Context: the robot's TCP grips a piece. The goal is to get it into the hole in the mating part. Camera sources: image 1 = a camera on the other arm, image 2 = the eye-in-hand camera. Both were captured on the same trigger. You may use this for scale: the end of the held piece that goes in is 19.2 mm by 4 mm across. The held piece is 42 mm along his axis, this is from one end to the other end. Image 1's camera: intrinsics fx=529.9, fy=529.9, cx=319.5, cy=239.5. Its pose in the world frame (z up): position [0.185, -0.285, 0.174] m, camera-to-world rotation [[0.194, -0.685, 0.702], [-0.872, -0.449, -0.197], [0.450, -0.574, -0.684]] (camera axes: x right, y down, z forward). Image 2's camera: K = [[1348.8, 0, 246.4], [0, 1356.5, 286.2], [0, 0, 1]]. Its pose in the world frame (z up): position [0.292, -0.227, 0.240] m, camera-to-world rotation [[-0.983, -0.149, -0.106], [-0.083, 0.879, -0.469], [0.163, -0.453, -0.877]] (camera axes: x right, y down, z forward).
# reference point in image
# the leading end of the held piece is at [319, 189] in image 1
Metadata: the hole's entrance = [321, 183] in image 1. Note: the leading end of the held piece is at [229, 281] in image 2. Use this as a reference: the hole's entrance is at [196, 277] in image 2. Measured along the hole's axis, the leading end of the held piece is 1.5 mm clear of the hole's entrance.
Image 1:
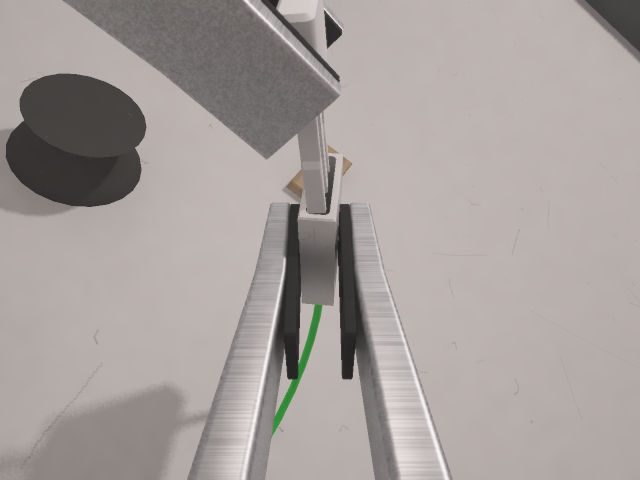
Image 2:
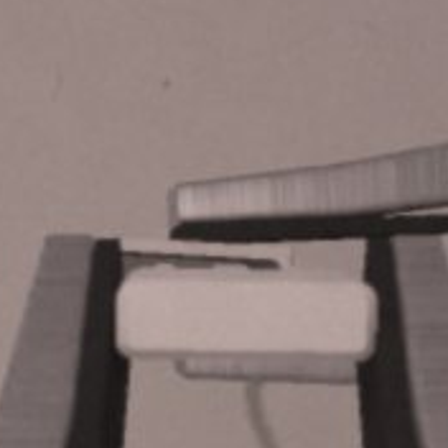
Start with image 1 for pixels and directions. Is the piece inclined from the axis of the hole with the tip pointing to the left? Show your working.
Tip at [319, 189]
30 mm back along its center line: [305, 61]
If it were straight, that would be at [318, 69]
The difference has a component of 13.1 px to the left
At about 5.33 px/mm, that's 13.1 / 5.33 = 2.5 mm
Its back end leans asin(2.5 / 30) = 5° that way, so its tip points to the right
So: no
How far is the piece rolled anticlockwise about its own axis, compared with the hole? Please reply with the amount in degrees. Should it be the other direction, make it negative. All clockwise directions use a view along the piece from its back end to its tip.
3
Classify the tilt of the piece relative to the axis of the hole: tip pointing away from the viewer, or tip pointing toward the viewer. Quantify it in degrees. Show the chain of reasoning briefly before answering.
If it were straight, the piece would be seen about 48° from end-on
It's seen about 55° from end-on
Its back end leans 55 - 48 = 7° away from the viewer, so its tip points toward the viewer
So: toward, 7 deg
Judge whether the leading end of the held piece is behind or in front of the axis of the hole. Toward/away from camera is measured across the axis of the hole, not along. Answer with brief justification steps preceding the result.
Tip at [319, 189], hole at [321, 183]
Gap along the axis ≈ 1.5 mm
Pushed straight in, it lands at [319, 194]
Its miss has a component of 10.8 px toward the viewer
Scale that way ≈ 2.92 px/mm
Offset = 10.8 / 2.92 = 3.7 mm
So: in front
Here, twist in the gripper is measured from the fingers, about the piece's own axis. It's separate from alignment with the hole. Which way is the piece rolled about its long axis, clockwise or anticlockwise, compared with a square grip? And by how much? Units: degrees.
clockwise, 1 deg
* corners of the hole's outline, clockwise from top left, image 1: [315, 155], [336, 156], [329, 215], [305, 213]
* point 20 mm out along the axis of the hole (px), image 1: [321, 110]
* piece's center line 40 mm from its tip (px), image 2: [246, 319]
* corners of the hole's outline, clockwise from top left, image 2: [112, 249], [281, 259], [279, 304], [109, 295]
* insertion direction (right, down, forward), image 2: [-0.17, 0.00, 0.99]
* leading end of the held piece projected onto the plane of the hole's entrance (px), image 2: [227, 281]
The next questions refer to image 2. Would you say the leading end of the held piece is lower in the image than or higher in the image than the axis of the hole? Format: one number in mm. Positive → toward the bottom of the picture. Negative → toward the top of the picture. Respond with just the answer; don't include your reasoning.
0.5
